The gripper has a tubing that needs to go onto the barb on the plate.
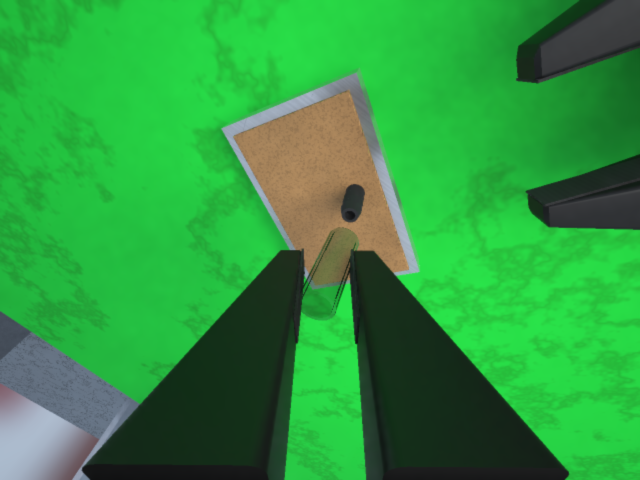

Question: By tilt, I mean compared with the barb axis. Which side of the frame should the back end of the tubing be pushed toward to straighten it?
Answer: Right
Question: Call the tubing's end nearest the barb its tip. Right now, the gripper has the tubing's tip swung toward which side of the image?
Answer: Right
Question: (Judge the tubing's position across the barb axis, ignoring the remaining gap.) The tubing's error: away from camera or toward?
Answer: Toward the camera.
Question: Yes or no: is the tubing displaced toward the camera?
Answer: Yes
